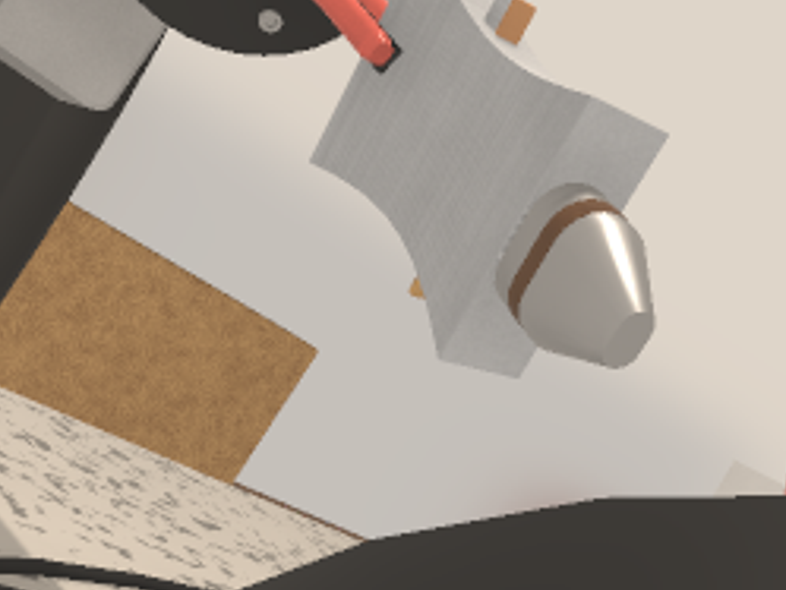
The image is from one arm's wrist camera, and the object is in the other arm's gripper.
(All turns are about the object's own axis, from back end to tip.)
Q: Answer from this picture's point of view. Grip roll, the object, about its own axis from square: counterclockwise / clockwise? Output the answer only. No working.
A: counterclockwise
